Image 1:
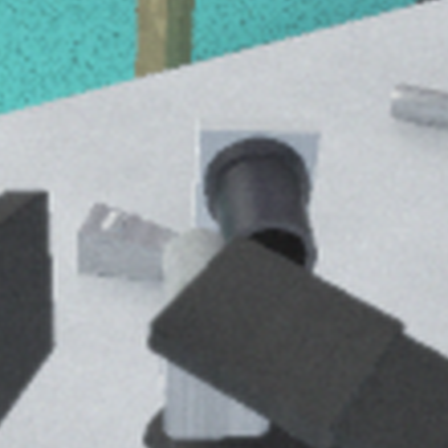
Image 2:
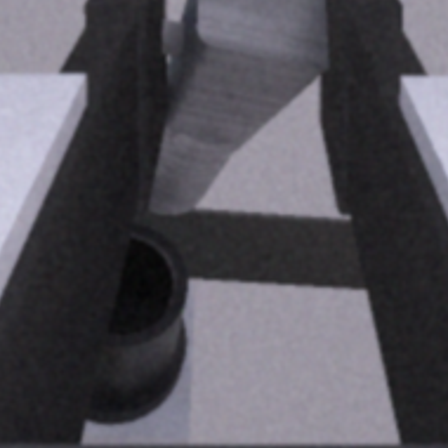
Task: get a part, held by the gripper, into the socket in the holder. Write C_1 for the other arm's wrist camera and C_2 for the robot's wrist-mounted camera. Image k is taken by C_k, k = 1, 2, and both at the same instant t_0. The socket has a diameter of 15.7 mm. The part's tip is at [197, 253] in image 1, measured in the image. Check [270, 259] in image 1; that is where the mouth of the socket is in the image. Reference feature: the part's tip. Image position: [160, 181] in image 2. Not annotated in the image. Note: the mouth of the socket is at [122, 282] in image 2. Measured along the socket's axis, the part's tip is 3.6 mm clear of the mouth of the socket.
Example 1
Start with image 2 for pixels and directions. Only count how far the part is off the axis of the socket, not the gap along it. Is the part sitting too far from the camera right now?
Yes
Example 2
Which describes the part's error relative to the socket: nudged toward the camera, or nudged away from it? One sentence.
It's nudged away from the camera.
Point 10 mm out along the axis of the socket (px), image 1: [276, 290]
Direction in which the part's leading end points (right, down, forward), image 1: [-0.17, -0.46, 0.87]
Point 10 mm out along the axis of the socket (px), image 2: [126, 252]
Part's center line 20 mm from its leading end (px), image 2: [199, 116]
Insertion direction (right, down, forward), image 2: [-0.15, 0.63, 0.77]
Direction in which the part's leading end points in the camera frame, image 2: [-0.35, 0.59, 0.72]
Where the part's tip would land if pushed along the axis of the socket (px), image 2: [158, 192]
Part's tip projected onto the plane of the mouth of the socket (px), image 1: [196, 241]
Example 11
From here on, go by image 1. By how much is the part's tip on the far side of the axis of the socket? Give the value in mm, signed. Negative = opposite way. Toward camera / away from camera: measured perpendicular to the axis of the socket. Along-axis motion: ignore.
-7
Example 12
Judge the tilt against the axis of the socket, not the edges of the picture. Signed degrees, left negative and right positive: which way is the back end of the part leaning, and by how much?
+2°
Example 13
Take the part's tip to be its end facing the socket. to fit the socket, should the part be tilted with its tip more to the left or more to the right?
right
